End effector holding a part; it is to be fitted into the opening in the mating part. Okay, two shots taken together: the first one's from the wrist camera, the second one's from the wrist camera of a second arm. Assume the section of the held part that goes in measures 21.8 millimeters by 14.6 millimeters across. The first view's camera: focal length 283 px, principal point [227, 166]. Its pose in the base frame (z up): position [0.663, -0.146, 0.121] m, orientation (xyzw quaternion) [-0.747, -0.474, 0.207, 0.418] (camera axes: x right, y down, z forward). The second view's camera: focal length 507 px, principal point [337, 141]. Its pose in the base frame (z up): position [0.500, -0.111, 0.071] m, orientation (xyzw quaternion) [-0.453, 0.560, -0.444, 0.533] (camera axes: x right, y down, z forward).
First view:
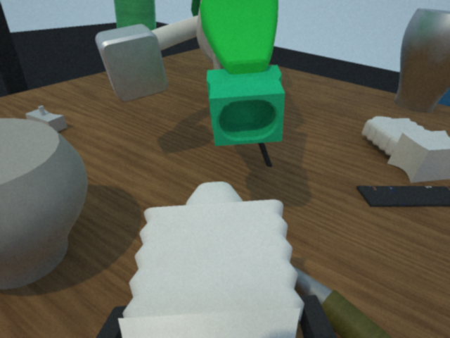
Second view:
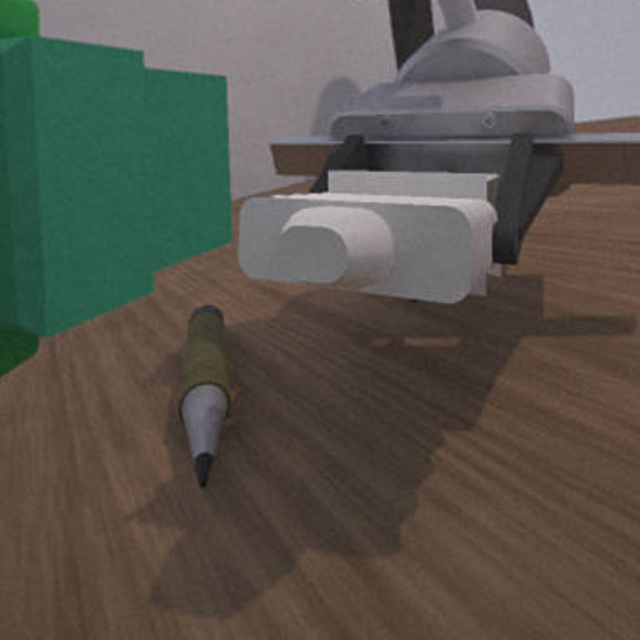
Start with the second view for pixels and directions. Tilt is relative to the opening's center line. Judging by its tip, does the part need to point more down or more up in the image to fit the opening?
down
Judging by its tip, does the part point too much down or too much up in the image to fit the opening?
up
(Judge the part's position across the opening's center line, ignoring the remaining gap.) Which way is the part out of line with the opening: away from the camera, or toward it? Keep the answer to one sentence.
It is out of line toward the camera.
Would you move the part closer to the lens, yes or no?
No
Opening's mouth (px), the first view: [247, 121]
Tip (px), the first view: [214, 189]
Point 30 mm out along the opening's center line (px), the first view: [255, 165]
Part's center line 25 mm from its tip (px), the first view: [214, 247]
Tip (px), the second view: [311, 253]
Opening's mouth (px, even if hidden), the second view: [147, 158]
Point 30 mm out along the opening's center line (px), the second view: [261, 145]
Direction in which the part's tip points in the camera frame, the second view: [-0.42, -0.07, -0.90]
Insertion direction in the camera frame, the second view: [-0.42, 0.05, -0.91]
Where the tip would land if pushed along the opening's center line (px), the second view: [238, 293]
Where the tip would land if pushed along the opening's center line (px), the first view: [215, 158]
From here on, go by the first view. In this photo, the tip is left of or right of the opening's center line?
Left
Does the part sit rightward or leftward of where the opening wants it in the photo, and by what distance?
Leftward, 15 mm
